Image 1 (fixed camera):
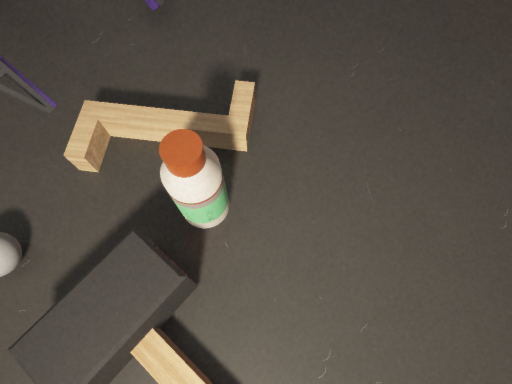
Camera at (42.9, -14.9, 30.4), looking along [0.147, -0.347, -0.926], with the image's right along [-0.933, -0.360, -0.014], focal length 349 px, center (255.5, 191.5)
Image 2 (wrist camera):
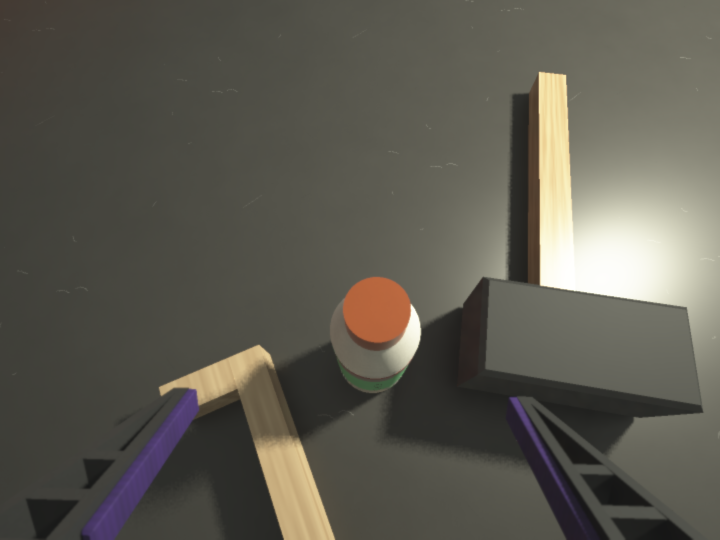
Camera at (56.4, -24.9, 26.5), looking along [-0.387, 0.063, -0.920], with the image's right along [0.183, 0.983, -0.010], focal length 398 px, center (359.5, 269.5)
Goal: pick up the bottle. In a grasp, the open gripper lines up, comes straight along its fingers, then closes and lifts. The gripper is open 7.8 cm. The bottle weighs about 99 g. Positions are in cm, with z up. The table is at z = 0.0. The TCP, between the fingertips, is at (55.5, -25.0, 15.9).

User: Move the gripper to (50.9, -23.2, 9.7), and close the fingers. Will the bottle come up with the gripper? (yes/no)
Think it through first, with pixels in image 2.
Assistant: Open fingertips: (290, 297) and (465, 301)
Their height above the table: 9.7 cm
Way in: clear.
The fingers overlap it by 1.9 cm from their tips.
Width at the pads: 2.7 cm
Once gripped, the pads press on it head-on.
Weight: about 99 g
Center of mass: (373, 342)
The pads can hold that.
Answer: yes

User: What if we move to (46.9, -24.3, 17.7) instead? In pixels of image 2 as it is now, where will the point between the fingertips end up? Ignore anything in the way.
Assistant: (322, 93)

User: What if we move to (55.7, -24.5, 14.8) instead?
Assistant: (371, 410)

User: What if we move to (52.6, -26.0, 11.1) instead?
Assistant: (318, 341)

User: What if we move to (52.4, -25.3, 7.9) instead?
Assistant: (339, 349)
